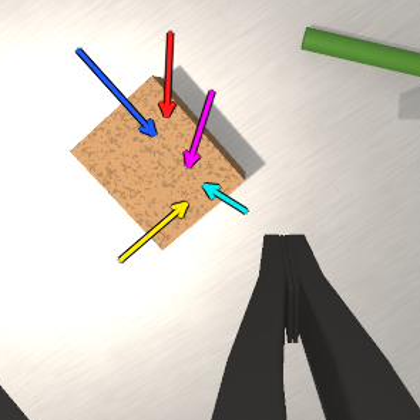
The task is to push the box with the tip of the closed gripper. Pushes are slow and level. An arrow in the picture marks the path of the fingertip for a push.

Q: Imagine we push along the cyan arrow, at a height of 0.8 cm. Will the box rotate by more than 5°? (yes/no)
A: no
